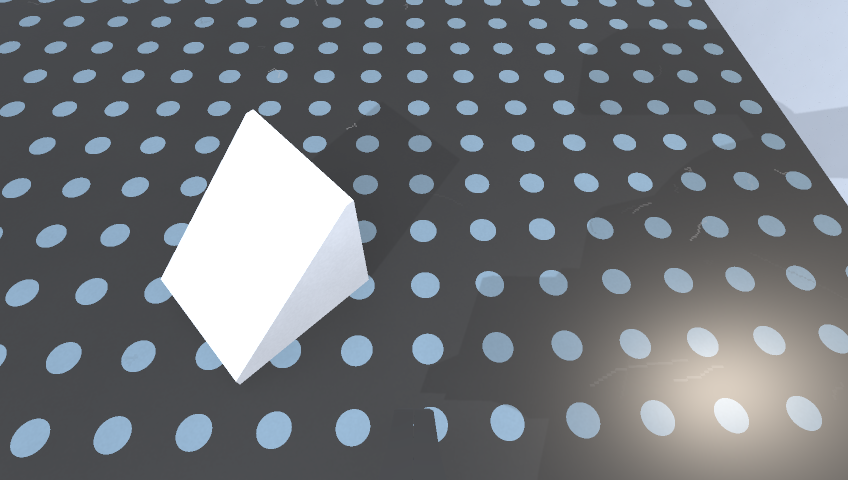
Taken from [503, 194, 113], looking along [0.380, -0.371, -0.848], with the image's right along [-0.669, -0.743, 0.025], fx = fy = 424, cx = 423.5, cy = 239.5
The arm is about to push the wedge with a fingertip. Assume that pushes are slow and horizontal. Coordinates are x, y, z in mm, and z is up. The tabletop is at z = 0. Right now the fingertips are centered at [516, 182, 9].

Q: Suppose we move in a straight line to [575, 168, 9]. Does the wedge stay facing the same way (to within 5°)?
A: No

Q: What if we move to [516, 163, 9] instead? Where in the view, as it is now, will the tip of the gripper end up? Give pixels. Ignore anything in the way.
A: [470, 360]
